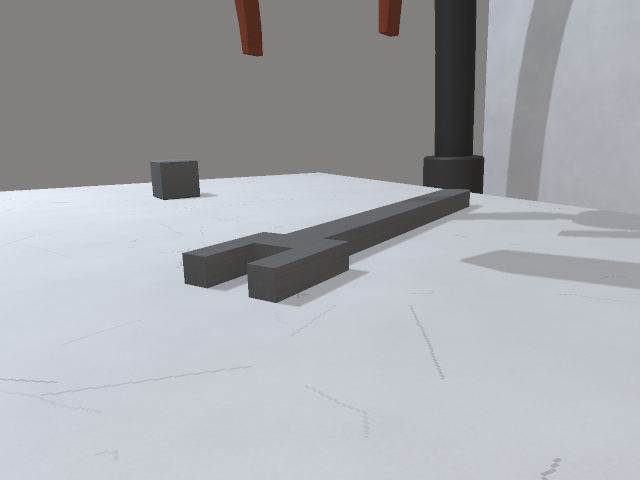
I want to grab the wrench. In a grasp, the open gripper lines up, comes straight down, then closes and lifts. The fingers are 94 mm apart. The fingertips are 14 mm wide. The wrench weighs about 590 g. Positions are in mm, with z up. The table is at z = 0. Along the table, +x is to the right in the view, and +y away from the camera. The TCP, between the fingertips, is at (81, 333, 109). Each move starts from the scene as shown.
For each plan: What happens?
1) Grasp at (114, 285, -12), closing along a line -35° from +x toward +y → A finger hits the table on the way in.
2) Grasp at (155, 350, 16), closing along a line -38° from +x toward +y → The fingers miss it, and close on air.
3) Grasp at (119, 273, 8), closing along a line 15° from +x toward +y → It swings in the fingers, since they grip too far from its center of mass.
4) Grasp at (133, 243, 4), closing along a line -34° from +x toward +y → A finger hits the wrench on the way in.
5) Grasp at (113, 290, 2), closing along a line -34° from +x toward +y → It's held firmly, and lifts cleanly.
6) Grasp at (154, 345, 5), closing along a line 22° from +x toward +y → It swings in the fingers, since they grip too far from its center of mass.
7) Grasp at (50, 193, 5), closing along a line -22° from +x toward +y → It swings in the fingers, since they grip too far from its center of mass.
